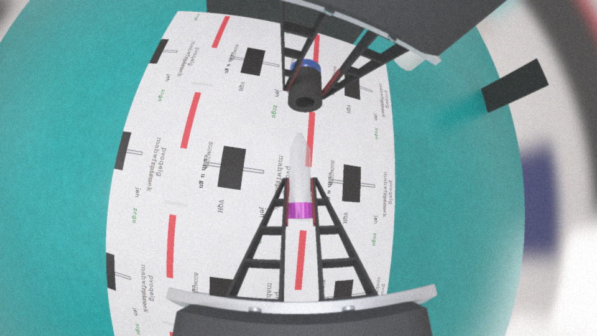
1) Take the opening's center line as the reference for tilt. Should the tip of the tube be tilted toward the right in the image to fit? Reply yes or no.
yes
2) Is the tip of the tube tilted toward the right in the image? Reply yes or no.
no
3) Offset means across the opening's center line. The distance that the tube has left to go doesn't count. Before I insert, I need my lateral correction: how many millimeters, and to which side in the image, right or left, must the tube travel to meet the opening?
3.6 mm, right
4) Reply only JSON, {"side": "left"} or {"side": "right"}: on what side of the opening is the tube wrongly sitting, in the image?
{"side": "left"}
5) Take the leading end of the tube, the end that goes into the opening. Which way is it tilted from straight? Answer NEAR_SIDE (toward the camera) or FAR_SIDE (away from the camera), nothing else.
NEAR_SIDE
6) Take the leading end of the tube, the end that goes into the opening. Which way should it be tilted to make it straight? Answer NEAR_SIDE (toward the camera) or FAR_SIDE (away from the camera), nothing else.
FAR_SIDE
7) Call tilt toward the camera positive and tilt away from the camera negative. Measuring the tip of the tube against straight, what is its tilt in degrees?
+2.4°
